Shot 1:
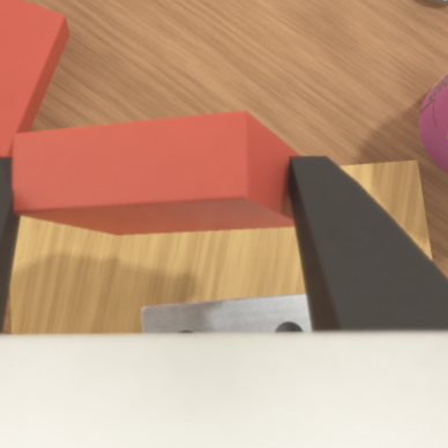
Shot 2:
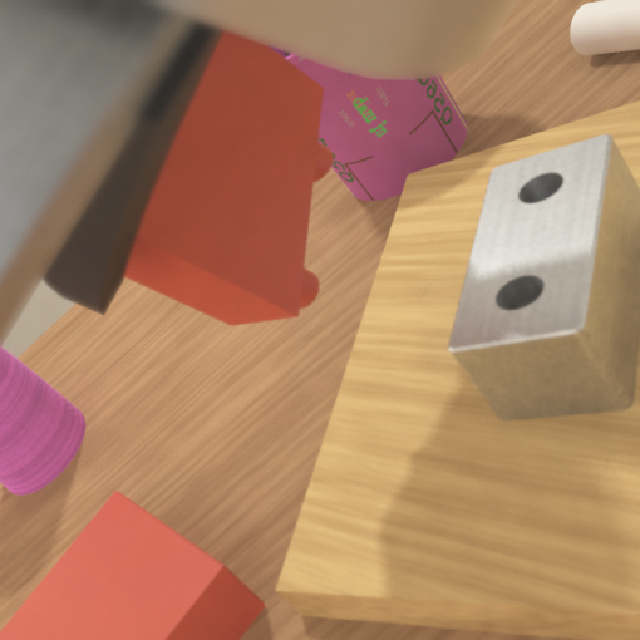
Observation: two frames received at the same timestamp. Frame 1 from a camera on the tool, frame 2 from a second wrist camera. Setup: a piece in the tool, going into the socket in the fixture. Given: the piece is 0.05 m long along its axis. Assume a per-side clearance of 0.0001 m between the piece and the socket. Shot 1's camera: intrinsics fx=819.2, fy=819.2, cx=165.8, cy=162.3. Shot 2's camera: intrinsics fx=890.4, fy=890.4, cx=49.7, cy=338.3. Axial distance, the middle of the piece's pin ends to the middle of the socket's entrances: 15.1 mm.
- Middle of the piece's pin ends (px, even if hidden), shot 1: (221, 203)
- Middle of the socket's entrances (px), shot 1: (238, 341)
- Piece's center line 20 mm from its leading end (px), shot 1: (188, 190)
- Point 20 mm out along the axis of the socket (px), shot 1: (249, 342)
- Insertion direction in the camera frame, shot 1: [-0.03, 0.20, 0.98]
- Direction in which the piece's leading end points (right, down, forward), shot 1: [0.36, 0.17, 0.92]
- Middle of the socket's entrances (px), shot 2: (530, 238)
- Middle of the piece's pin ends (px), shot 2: (311, 227)
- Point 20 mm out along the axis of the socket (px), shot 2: (469, 141)
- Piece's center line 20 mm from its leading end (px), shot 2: (233, 180)
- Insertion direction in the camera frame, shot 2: [0.65, 0.64, 0.41]
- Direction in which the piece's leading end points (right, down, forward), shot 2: [0.77, 0.29, 0.57]
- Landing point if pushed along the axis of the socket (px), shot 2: (358, 287)
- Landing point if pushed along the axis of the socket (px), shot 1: (214, 214)
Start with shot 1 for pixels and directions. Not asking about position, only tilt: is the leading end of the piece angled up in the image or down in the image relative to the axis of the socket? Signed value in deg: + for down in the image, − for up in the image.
-1
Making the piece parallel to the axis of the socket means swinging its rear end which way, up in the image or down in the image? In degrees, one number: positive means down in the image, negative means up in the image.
-1
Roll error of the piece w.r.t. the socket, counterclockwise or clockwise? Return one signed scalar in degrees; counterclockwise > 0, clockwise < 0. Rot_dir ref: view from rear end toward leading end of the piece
-4
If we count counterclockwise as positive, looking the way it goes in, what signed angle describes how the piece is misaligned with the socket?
-4°
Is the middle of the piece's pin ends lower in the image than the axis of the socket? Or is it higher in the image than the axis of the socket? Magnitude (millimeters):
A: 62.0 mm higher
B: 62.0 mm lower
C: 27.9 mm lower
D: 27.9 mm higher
D
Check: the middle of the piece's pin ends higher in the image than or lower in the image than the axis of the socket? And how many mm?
27.9 mm higher
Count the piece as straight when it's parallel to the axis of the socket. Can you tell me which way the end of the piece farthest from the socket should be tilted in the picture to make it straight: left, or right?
Right
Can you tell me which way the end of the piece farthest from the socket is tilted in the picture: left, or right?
Left
